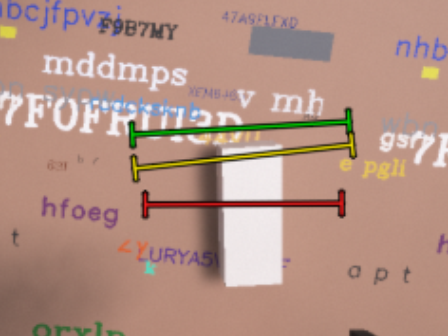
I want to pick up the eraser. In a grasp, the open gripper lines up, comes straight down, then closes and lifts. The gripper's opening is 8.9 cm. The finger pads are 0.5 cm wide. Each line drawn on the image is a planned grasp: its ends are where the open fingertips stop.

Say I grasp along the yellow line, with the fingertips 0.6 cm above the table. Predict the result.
It's held firmly, and lifts cleanly.
